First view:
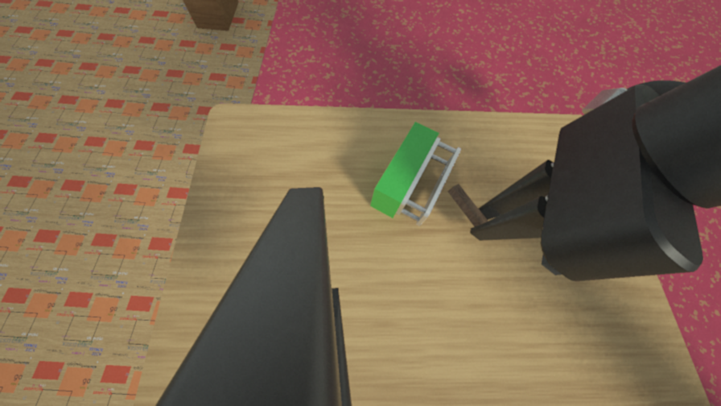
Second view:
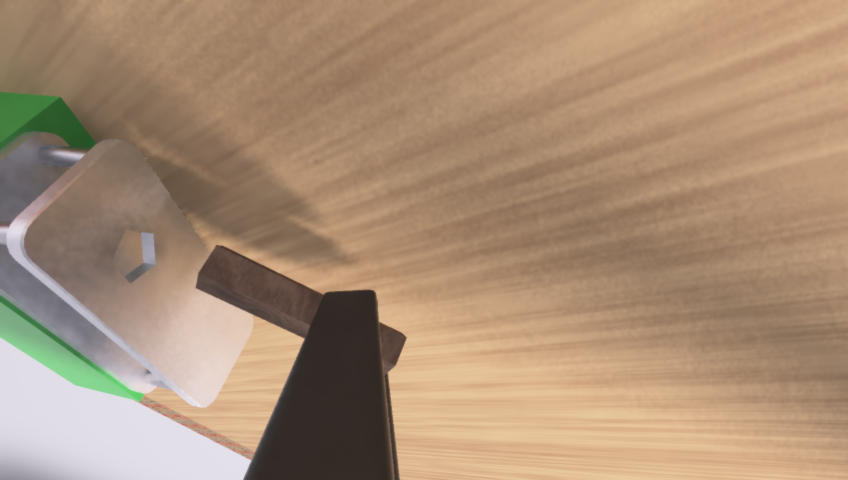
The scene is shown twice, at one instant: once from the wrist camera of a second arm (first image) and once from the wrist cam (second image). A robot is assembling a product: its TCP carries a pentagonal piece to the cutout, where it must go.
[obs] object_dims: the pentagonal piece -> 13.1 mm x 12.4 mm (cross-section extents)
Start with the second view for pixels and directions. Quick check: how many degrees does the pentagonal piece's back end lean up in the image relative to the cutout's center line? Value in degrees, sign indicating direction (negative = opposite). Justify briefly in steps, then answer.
Leading end at (208,264)
50 mm back along its center line: (379,345)
If it were straight, that would be at (391,294)
The difference has a component of 56.7 px down in the image
At about 3.94 px/mm, that's 56.7 / 3.94 = 14.4 mm
Its back end leans asin(14.4 / 50) = 17° that way, so its leading end points up in the image
Answer: -17

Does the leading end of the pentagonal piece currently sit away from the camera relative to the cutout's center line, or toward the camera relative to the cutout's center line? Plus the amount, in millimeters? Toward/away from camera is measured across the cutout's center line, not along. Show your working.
The second view: leading end at (208,264), cutout at (135,255)
The first view: leading end at (453,187), cutout at (447,172)
Let g be the gap along the axis, d the offset away from the second view's camera, and s the offset downward in the second view
s ≈ -0.7 mm
In the second view it looks 16.3 mm out along the axis: 0.72 g + 0.69 d = 16.3
In the first view it looks 11.0 mm across the axis (down is positive): 1.0 d - 0.05 s = 11.0
Solving: g = 12.1 mm, d = 11.0 mm
Answer: away, 11.0 mm

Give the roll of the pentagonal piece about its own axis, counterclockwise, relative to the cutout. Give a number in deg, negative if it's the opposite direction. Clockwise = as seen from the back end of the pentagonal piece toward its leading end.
-4

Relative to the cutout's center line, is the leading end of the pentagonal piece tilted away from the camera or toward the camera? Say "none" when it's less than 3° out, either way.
toward
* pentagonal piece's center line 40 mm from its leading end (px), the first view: (478,220)
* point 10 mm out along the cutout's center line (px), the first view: (457,177)
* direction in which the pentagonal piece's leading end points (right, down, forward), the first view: [-0.49, -0.81, 0.33]
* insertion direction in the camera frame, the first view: [-0.87, -0.47, 0.15]
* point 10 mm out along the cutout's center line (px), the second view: (170,260)
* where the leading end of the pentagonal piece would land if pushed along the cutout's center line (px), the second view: (169,257)
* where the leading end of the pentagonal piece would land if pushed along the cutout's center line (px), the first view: (442,182)

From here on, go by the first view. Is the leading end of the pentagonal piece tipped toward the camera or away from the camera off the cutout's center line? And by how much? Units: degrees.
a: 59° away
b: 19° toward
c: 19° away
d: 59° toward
c

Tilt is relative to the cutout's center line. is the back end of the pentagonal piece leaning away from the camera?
no
